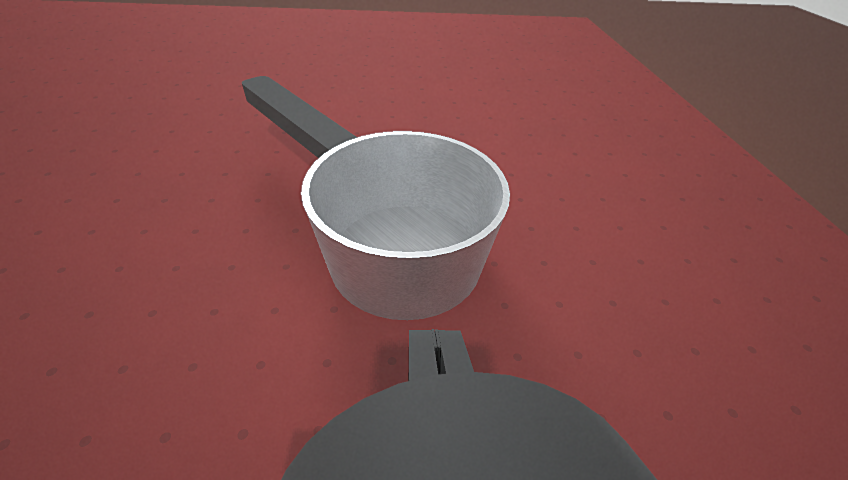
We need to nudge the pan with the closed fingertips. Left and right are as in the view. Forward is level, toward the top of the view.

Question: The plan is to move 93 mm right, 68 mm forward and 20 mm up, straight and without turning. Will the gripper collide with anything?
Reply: No

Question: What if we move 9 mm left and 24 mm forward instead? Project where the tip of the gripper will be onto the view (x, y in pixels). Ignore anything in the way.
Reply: (413, 303)
